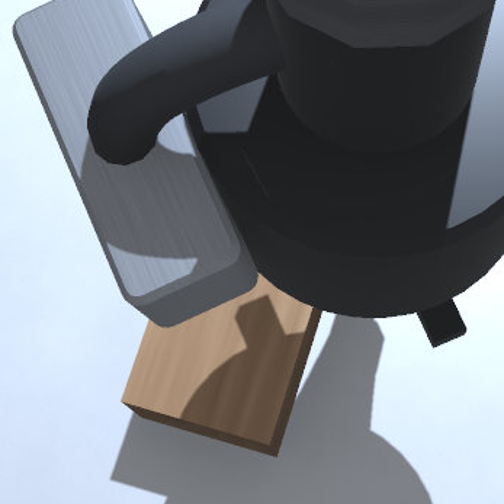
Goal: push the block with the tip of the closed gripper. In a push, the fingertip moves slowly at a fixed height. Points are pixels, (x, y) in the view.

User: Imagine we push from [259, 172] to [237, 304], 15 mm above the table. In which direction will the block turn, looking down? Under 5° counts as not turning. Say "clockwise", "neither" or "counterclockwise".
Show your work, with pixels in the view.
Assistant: In the view, it goes mostly down.
The center of mass is at [229, 347].
The push's line passes through the center of mass.
Pushing down, through the center of mass, slides it with almost no turn.
Answer: neither
